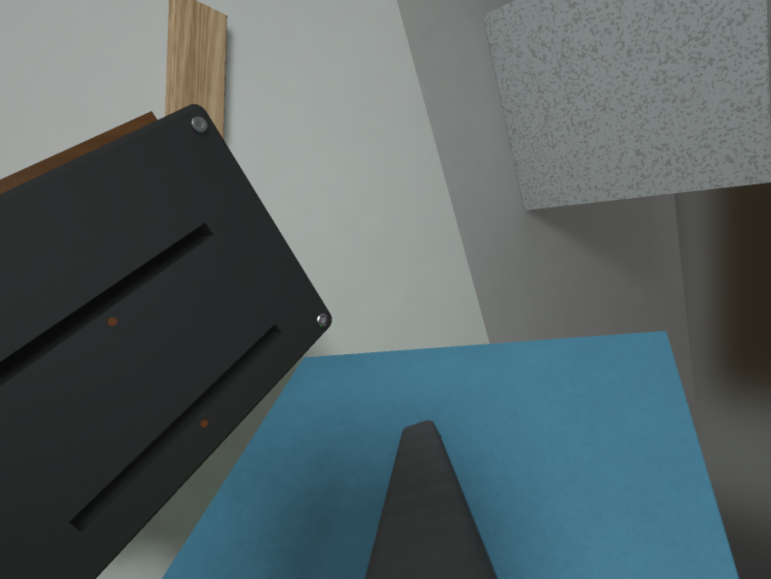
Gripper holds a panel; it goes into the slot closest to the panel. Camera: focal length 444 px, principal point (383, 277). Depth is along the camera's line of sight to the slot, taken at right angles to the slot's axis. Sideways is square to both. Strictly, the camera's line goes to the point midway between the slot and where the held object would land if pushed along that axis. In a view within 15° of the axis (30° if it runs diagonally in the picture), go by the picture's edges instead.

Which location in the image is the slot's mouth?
(193, 411)
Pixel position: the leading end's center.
(245, 457)
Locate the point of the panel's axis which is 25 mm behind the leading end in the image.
(329, 462)
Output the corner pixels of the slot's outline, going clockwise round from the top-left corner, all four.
(68, 522), (275, 323), (282, 333), (81, 532)
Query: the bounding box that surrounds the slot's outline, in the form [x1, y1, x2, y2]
[68, 323, 282, 532]
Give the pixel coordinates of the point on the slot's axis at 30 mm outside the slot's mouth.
(250, 439)
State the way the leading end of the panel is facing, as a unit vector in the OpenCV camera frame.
[-0.88, 0.14, 0.45]
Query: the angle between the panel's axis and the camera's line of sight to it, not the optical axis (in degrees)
46.3
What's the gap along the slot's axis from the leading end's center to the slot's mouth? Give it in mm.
20.8 mm
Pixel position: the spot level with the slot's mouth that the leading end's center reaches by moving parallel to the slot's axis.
(207, 436)
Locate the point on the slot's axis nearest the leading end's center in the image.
(230, 429)
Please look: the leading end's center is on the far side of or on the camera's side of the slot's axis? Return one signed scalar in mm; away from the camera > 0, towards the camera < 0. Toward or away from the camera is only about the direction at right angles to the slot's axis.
7.9
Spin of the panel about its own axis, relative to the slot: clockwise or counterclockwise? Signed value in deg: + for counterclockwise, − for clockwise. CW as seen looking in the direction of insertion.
-2.0
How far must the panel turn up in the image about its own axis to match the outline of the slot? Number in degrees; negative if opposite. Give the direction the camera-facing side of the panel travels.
-2.0
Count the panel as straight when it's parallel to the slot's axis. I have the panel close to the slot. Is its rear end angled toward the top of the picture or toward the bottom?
Top
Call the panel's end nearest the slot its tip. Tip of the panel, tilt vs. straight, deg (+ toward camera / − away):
8.9°
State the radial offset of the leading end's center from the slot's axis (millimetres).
8.8
